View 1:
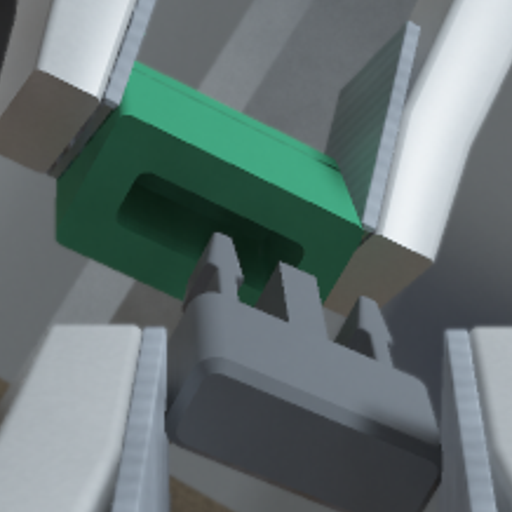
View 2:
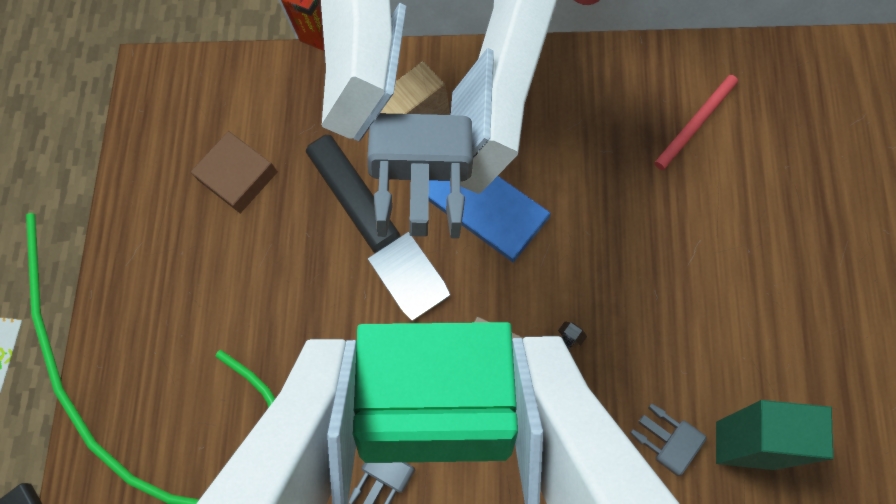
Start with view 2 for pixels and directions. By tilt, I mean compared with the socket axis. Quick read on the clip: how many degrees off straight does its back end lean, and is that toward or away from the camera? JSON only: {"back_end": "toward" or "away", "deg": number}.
{"back_end": "away", "deg": 2}
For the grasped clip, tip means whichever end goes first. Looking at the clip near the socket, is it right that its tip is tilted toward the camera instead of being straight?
Yes
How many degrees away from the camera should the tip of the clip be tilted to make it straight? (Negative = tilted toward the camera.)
2°
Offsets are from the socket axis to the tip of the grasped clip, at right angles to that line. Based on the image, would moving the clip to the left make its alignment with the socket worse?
Yes
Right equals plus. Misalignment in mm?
-3.3 mm
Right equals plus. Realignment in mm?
3.3 mm
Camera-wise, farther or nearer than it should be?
Nearer
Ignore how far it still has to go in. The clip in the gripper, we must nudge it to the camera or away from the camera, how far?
Away from the camera, 5.8 mm.
